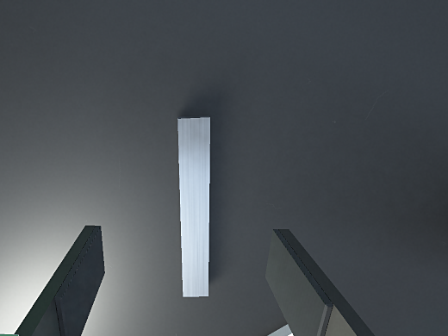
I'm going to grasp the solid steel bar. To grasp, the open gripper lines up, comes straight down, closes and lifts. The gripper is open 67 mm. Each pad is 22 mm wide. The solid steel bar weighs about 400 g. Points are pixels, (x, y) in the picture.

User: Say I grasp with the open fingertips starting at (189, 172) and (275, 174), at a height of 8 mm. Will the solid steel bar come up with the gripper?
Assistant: No
